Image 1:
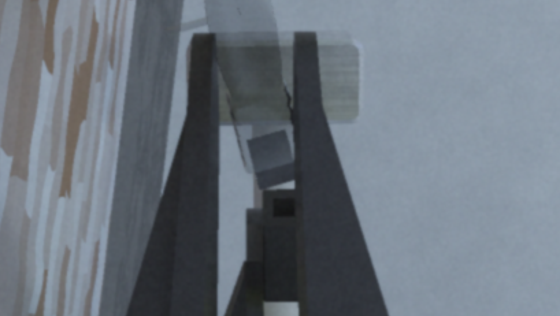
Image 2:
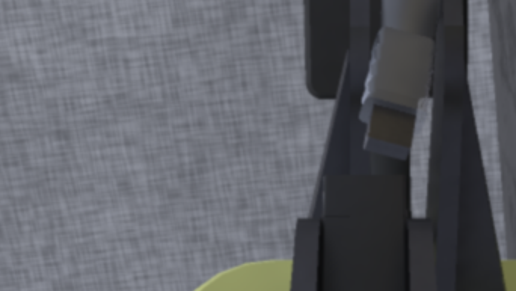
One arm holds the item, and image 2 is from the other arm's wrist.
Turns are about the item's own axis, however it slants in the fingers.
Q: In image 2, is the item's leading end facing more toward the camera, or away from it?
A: Toward

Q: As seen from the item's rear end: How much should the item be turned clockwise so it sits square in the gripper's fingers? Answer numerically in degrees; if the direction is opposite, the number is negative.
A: 14

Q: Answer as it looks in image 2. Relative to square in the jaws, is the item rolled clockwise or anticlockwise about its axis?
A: Clockwise

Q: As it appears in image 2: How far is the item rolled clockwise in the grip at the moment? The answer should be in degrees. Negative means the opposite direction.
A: 14

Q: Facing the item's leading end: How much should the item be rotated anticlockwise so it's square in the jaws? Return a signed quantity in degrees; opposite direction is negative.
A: 14
